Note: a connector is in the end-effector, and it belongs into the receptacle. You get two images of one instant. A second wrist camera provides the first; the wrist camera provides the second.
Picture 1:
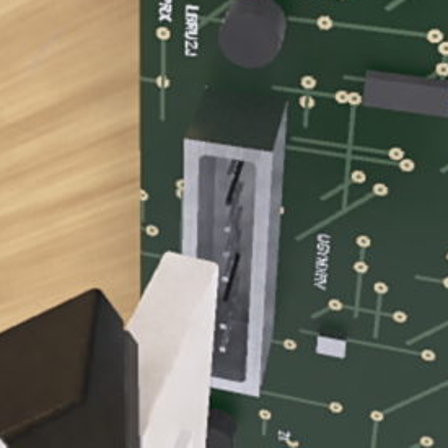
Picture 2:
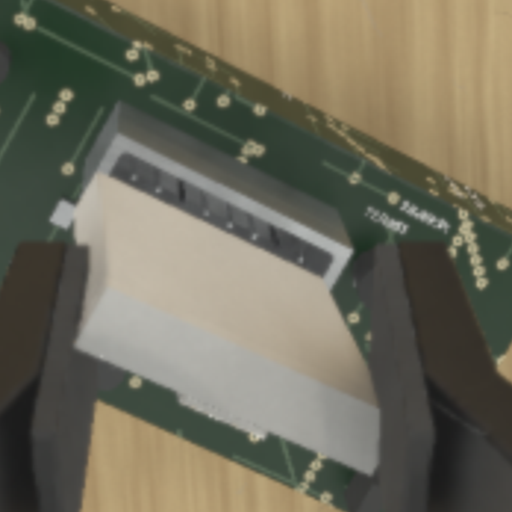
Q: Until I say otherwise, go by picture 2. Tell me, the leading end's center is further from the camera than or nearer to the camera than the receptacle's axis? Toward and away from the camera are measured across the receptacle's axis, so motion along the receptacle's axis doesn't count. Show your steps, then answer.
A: Picture 2: leading end at [201, 247], receptacle at [219, 224]
Picture 1: leading end at [184, 377], receptacle at [223, 274]
Let g be the gap along the axis, d the offset away from picture 2's camera, and s the offset to the right in picture 2
s ≈ -3.0 mm
In picture 2 it looks 2.4 mm out along the axis: 0.48 g + 0.88 d + 0.02 s = 2.4
In picture 1 it looks 13.4 mm out along the axis: 0.67 g - 0.55 d - 0.5 s = 13.4
Solving: g = 13.9 mm, d = -4.8 mm
=> Nearer

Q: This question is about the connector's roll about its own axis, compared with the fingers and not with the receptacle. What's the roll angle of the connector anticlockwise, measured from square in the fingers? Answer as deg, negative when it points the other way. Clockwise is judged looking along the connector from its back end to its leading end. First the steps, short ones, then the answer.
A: Across its leading end, its midline runs from [189, 268] to [213, 225]
Square in the fingers, that would run from [201, 270] to [201, 223]
So it's rolled about 30° clockwise
=> -30

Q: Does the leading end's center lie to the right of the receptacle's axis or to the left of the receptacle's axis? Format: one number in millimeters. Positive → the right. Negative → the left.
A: -3.0

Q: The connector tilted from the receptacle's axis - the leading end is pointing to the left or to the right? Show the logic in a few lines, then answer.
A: Leading end at [201, 247]
20 mm back along its center line: [228, 333]
If it were straight, that would be at [212, 336]
The difference has a component of 16.3 px to the right
At about 8.52 px/mm, that's 16.3 / 8.52 = 1.9 mm
Its back end leans asin(1.9 / 20) = 5° that way, so its leading end points to the left
=> Left

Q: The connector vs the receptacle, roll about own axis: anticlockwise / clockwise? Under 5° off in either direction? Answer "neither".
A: neither

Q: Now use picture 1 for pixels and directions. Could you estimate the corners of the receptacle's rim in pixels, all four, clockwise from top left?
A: [198, 153], [256, 162], [245, 383], [193, 373]

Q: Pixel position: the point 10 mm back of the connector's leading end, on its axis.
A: [160, 435]

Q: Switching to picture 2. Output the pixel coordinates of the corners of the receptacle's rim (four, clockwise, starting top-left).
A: [122, 149], [336, 255], [312, 296], [98, 192]

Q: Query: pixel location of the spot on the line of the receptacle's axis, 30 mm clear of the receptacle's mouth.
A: [239, 348]

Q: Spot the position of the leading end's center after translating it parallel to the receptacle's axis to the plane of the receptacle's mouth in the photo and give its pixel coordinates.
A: [195, 198]

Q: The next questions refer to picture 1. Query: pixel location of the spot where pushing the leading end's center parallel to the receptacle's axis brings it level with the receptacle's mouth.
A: [207, 301]

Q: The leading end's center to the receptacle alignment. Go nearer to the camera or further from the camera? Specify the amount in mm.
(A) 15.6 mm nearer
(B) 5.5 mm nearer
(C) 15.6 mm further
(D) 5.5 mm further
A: B

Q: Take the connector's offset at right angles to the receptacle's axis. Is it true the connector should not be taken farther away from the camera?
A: Yes

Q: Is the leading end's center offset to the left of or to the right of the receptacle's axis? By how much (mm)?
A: 1.0 mm left

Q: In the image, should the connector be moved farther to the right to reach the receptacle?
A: Yes

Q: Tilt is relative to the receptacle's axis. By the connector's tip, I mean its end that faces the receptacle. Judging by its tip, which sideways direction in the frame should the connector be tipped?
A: Left
